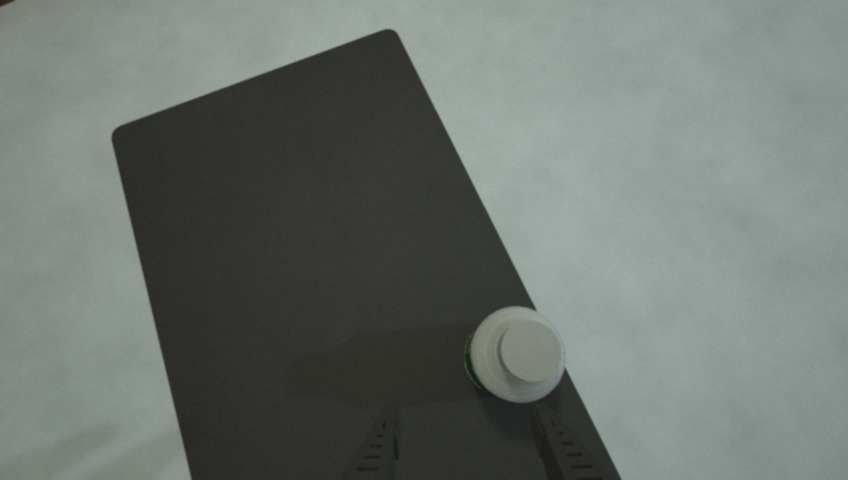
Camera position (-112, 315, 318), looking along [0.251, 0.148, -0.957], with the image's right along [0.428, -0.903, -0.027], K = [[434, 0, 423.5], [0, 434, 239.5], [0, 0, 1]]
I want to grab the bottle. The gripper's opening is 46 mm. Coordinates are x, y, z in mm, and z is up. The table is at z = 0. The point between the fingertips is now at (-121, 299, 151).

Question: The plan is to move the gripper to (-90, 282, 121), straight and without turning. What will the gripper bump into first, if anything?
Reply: Nothing

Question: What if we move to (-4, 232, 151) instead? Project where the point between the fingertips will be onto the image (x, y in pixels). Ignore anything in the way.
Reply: (735, 209)

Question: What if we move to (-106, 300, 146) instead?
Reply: (479, 374)

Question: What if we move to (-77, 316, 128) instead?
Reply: (467, 294)

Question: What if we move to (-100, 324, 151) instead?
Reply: (427, 332)

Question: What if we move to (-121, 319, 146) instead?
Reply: (416, 388)

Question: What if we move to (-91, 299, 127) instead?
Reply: (489, 342)

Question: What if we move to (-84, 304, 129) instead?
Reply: (486, 322)
